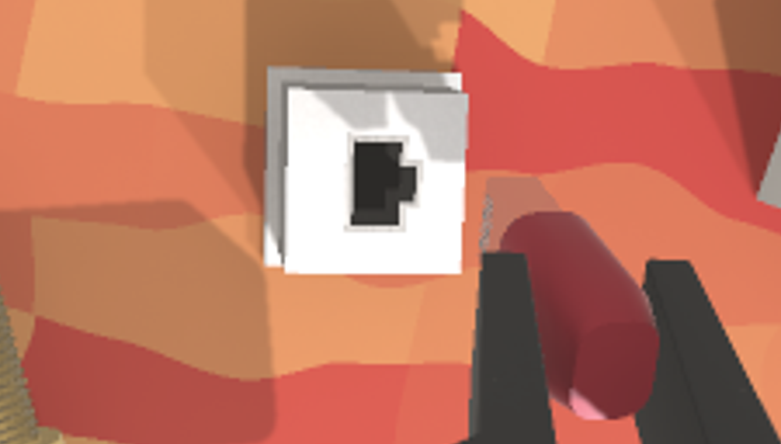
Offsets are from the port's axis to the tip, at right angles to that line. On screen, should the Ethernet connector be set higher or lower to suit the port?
higher

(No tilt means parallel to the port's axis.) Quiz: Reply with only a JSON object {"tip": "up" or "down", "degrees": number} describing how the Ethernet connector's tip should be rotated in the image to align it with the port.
{"tip": "down", "degrees": 15}

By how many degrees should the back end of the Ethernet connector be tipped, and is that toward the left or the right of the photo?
5°, toward the left.

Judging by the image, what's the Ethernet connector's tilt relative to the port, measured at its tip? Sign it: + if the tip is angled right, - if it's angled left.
-5°

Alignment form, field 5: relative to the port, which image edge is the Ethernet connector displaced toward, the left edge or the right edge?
Right edge

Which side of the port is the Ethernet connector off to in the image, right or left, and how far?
Right, 14.9 mm

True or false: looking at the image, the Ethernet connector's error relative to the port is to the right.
True
